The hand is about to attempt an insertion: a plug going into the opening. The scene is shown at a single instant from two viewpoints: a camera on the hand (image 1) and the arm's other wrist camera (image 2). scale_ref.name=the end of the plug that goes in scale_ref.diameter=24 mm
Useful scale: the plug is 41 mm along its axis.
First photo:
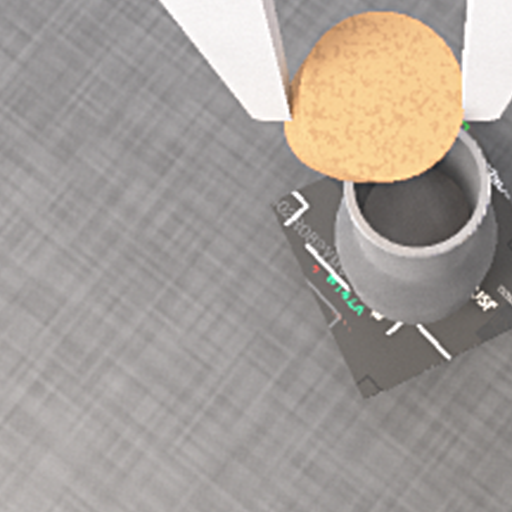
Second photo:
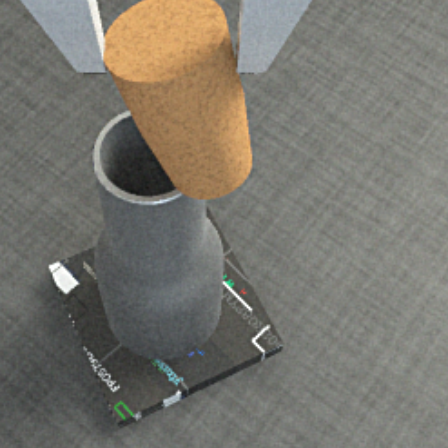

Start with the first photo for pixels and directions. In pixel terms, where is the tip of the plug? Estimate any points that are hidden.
x=335, y=122
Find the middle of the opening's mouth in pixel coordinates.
x=417, y=184
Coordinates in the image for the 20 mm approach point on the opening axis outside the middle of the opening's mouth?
x=418, y=162
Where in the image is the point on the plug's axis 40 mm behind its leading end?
x=382, y=97
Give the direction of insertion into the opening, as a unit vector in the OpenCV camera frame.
[0.00, 0.11, 0.99]
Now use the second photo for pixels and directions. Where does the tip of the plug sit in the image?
x=211, y=165
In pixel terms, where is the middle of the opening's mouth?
x=149, y=152
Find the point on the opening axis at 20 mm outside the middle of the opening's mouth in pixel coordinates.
x=144, y=107
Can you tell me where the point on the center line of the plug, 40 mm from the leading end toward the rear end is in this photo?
x=165, y=40
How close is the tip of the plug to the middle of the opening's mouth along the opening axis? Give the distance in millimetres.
10.1 mm
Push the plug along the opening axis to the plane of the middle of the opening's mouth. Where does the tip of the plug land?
x=210, y=187
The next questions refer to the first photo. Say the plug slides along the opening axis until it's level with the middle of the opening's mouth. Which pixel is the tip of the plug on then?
x=339, y=135
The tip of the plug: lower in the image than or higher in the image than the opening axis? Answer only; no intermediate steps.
higher
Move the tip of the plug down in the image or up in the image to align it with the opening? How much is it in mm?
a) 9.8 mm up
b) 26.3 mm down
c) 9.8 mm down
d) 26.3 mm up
c
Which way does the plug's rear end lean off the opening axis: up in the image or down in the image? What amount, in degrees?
down, 9 degrees
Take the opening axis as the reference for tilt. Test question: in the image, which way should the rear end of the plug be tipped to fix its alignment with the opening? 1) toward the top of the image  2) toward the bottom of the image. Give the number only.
1
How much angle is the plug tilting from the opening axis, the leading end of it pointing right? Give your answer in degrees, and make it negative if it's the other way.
-14
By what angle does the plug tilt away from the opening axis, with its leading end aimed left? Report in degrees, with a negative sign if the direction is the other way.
14
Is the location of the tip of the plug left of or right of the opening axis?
left
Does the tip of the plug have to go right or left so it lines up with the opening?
right
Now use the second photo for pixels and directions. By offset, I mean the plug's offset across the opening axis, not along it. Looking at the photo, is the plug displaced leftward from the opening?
No
